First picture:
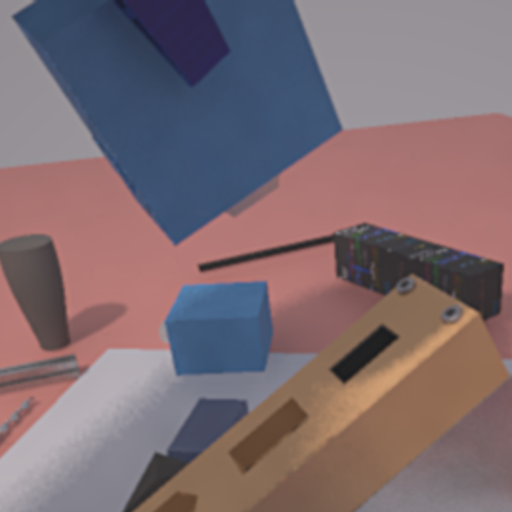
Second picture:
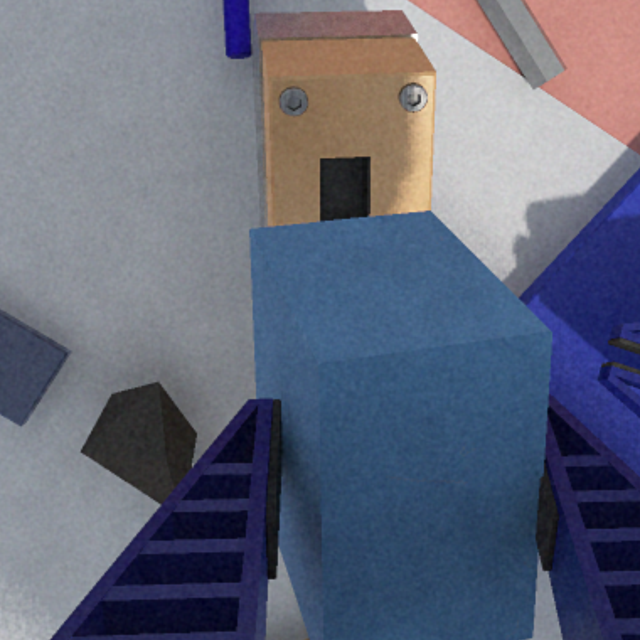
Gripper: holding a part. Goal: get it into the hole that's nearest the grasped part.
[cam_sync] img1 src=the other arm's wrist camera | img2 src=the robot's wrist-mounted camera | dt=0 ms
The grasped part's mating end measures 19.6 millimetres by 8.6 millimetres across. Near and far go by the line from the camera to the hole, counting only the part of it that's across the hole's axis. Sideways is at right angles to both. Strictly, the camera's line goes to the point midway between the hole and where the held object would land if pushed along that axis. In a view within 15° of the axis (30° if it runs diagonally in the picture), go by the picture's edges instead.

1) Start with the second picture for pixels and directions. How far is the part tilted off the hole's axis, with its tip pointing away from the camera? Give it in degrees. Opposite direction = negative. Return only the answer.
4
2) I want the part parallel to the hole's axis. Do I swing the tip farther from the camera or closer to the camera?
closer
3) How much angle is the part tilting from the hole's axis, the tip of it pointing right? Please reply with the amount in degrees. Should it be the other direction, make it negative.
-9
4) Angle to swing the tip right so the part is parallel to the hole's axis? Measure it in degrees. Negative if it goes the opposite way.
9
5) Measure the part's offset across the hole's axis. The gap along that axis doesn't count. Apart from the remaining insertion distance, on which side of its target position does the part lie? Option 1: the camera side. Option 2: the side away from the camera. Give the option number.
1
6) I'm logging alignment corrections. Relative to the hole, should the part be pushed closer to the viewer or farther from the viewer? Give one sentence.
It should be pushed farther from the viewer.
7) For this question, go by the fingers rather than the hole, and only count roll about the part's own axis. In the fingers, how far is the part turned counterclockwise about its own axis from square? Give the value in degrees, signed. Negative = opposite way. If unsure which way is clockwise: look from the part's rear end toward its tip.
1
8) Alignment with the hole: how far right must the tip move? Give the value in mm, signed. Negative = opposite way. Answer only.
9
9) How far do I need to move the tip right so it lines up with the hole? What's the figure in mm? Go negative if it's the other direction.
9
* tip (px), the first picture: (251, 198)
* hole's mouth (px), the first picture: (363, 353)
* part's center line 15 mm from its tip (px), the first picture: (225, 149)
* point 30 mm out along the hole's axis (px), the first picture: (315, 282)
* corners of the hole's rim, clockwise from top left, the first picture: (330, 369), (381, 325), (398, 337), (345, 382)
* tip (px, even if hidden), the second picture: (330, 329)
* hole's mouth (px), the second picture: (345, 202)
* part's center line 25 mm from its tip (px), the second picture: (367, 394)
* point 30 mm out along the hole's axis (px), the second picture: (361, 261)
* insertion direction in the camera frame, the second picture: [-0.16, -0.42, 0.89]
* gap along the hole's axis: 57 mm
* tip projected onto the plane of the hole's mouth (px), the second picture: (305, 203)
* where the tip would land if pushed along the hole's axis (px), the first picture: (350, 341)
